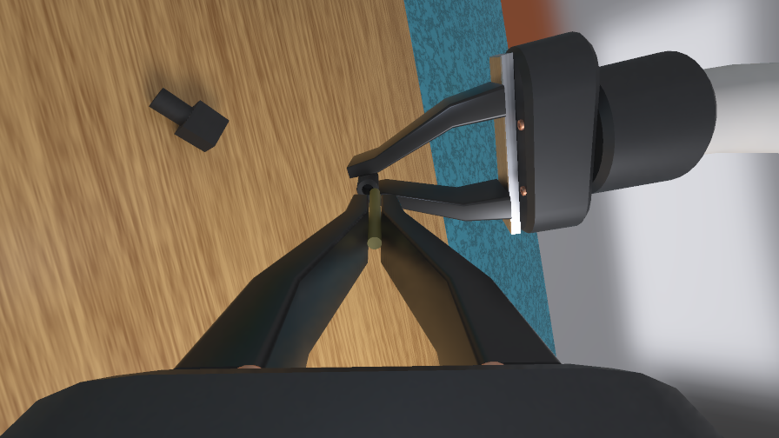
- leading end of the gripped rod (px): (374, 193)
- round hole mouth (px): (367, 189)
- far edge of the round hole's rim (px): (367, 195)
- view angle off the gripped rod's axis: 21.8°
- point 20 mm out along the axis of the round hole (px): (366, 204)
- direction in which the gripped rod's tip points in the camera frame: [-0.04, -0.45, 0.89]
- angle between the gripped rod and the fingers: 0.8°
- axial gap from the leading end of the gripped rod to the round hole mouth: 4.5 mm
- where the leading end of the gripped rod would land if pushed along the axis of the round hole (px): (374, 190)

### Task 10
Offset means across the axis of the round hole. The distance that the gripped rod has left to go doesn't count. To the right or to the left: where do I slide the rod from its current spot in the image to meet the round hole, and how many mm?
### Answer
To the left, 3.9 mm

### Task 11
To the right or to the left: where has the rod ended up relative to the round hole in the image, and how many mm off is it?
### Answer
To the right, 3.9 mm
